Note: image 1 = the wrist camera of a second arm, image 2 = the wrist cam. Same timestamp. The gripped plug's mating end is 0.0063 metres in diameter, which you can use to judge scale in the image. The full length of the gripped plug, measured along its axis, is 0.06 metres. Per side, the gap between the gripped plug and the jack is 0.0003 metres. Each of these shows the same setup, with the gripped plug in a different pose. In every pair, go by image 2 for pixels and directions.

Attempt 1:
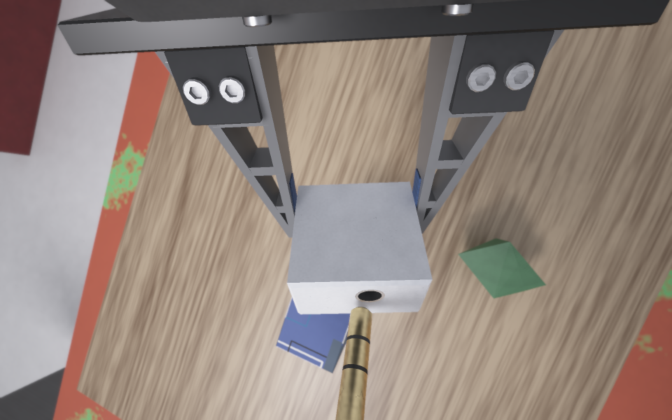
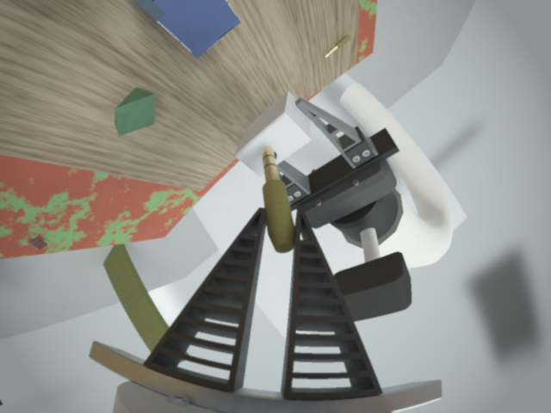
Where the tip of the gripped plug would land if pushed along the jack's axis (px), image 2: (267, 147)
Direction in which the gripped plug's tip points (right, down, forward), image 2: [-0.12, -0.73, 0.68]
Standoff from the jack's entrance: 0.24 cm

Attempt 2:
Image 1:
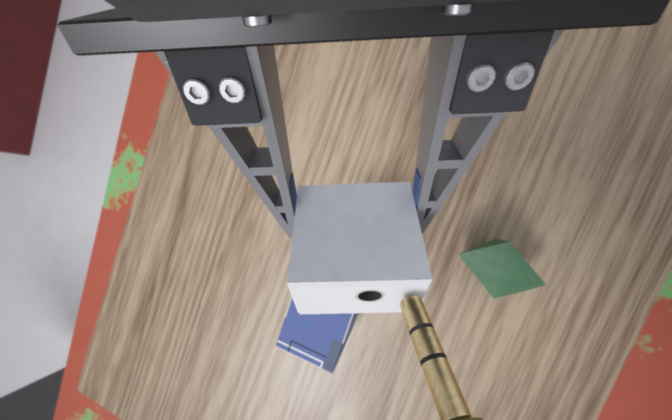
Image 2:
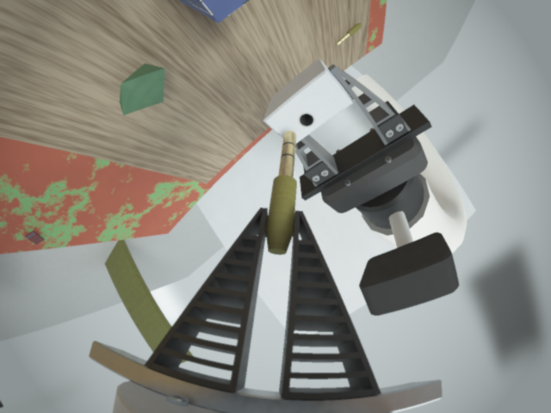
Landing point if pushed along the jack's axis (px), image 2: (290, 133)
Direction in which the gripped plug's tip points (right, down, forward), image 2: [0.11, -0.86, 0.50]
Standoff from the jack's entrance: 0.14 cm

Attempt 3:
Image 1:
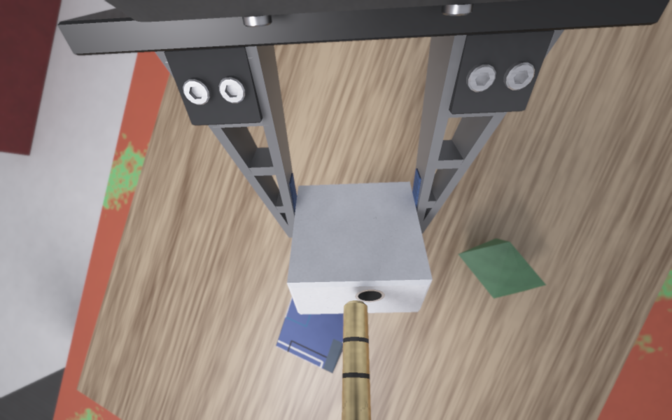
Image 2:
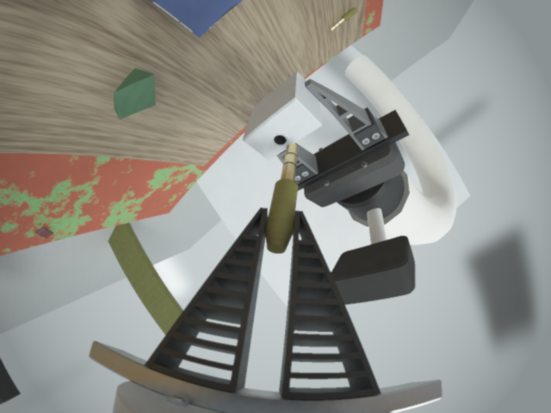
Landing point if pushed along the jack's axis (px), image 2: (293, 142)
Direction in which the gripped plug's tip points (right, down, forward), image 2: [0.15, -0.75, 0.64]
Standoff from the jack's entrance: 0.44 cm

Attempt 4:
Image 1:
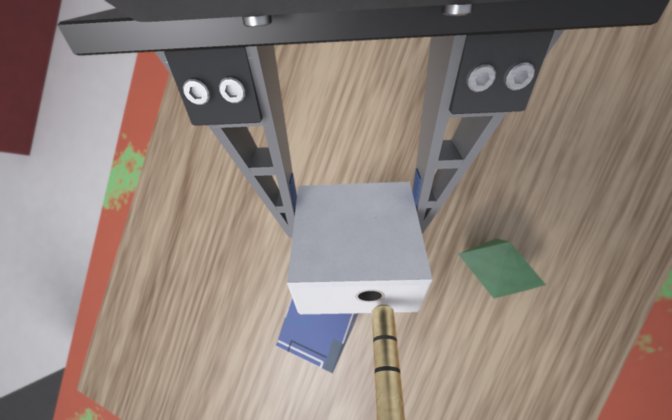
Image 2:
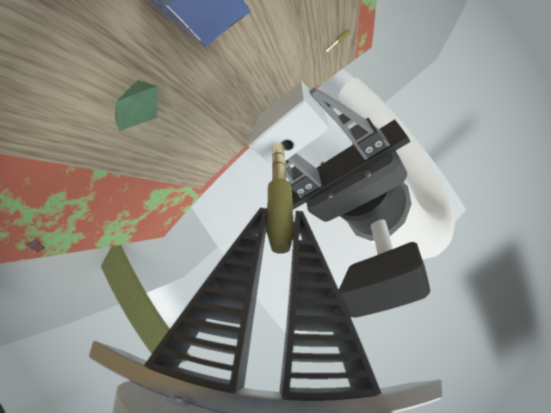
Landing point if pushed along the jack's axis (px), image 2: (278, 145)
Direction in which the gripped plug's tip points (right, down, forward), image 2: [-0.01, -0.76, 0.65]
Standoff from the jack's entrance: 0.23 cm

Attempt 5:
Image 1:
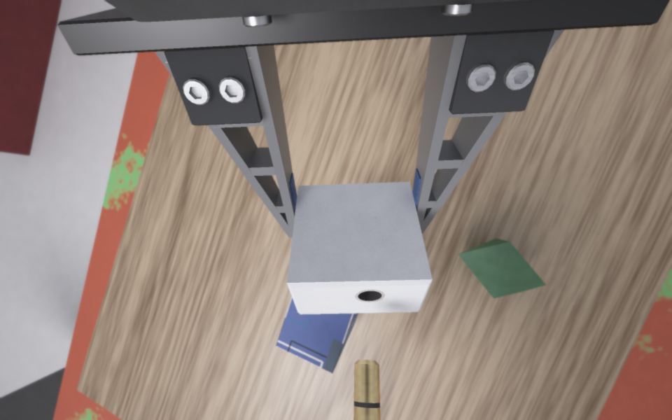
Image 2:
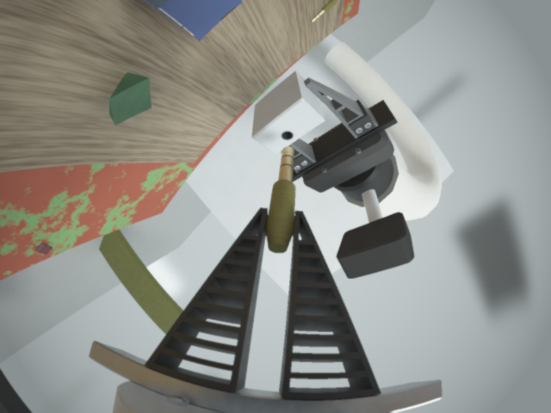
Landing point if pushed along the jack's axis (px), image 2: (286, 131)
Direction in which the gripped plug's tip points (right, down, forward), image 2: [0.10, -0.73, 0.68]
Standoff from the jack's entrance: 1.62 cm
